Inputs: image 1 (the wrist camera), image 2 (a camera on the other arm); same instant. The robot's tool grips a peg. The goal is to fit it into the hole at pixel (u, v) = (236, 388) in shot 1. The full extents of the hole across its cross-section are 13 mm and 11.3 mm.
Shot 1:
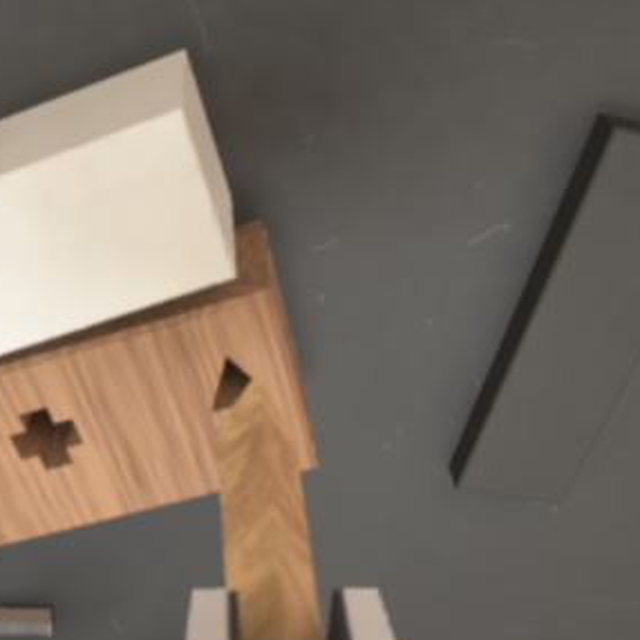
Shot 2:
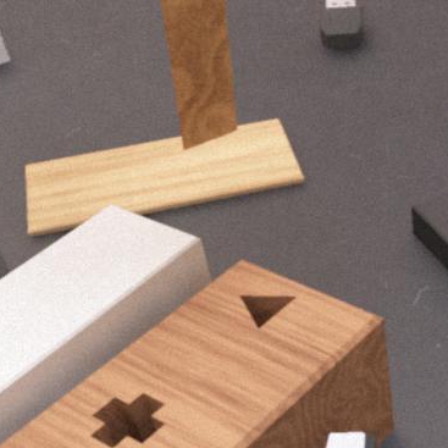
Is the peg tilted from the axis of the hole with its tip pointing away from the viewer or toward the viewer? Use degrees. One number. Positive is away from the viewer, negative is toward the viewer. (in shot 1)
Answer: -8.7
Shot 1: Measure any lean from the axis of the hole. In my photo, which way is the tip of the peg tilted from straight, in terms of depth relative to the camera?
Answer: Toward the camera
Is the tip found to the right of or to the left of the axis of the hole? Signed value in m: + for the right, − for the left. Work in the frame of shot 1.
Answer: +0.003
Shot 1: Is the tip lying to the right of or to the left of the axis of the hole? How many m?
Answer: right, 0.003 m
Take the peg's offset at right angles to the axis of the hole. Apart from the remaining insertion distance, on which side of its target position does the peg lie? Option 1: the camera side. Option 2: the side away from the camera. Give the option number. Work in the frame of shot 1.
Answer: 1
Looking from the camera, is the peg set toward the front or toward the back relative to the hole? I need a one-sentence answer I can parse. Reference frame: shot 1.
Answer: It is set toward the front.
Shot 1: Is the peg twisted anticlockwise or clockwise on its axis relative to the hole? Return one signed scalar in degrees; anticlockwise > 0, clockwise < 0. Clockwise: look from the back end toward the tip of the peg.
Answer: -16.5
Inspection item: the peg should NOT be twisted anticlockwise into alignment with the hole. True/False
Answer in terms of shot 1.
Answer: False
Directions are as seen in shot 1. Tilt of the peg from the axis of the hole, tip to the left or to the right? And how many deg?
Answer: left, 0.8°
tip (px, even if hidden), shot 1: [255, 407]
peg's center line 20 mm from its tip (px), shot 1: [264, 496]
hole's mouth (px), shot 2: [265, 306]
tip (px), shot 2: [201, 133]
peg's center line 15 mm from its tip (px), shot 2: [192, 65]
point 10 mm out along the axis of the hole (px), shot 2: [257, 269]
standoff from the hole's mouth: 0.034 m
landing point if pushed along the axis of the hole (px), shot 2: [234, 270]
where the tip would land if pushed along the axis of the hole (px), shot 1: [247, 312]
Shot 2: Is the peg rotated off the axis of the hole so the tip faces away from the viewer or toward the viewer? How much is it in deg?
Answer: away, 7.2°
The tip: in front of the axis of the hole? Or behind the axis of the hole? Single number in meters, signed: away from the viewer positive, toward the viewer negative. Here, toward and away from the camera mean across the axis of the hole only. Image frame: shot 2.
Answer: +0.015
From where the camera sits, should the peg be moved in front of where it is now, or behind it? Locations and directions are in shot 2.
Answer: in front
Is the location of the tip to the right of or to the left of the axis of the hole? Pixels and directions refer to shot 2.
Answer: left
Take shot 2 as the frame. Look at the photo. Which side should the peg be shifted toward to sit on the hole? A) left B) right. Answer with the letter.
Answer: B
